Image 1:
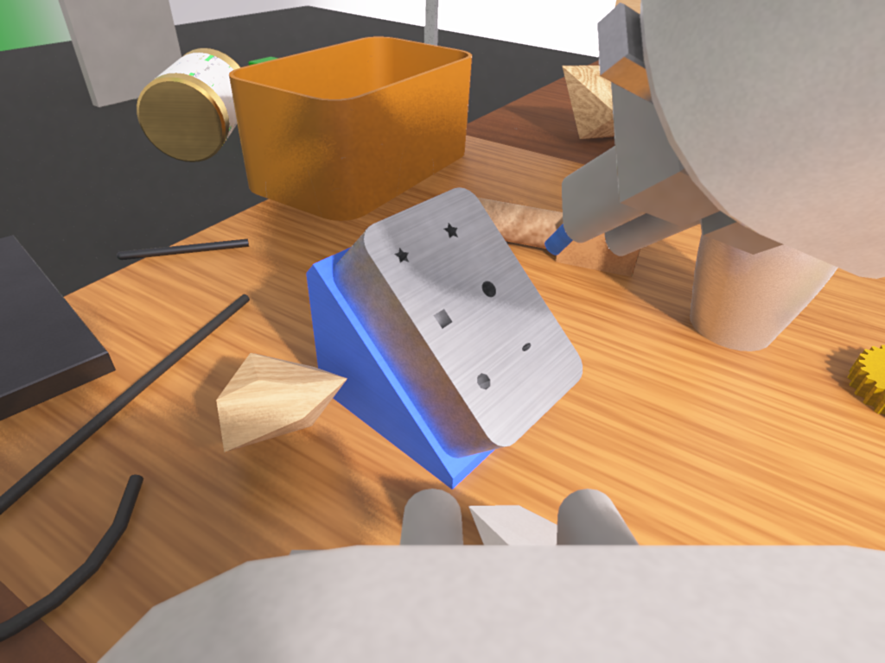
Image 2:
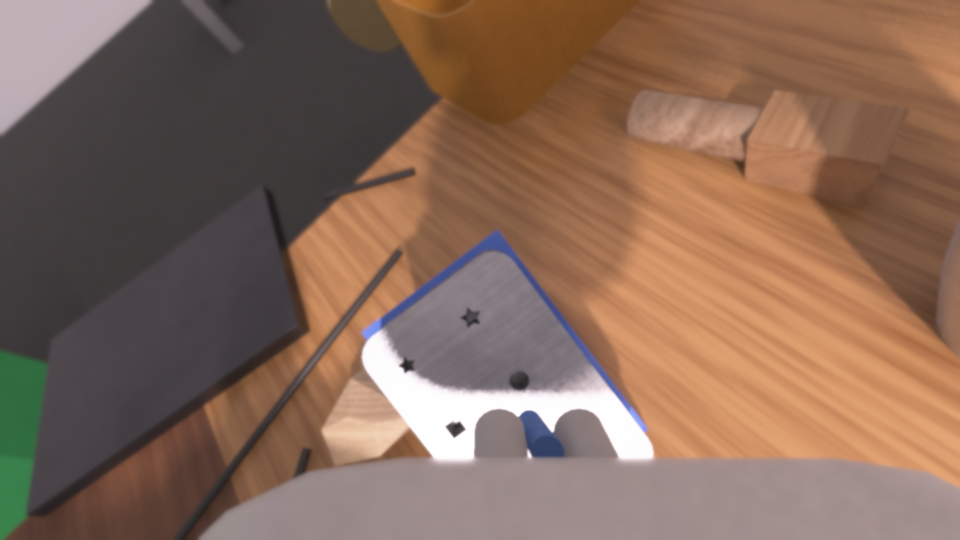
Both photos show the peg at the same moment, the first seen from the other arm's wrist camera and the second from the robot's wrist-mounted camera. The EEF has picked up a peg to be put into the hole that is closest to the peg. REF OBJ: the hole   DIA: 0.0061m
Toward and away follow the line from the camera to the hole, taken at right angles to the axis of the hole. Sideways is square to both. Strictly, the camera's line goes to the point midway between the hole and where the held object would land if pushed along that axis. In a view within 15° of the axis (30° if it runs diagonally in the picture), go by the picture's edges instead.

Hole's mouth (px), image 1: (489, 289)
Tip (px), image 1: (552, 247)
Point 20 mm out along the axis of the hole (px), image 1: (525, 265)
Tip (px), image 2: (529, 421)
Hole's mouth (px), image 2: (519, 380)
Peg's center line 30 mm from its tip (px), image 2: (545, 450)
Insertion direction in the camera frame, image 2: [0.00, -0.07, 1.00]
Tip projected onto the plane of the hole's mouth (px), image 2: (518, 380)
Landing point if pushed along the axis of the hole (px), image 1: (488, 288)
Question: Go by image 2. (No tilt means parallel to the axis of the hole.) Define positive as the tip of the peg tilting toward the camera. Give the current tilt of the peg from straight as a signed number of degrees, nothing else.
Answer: -11.9
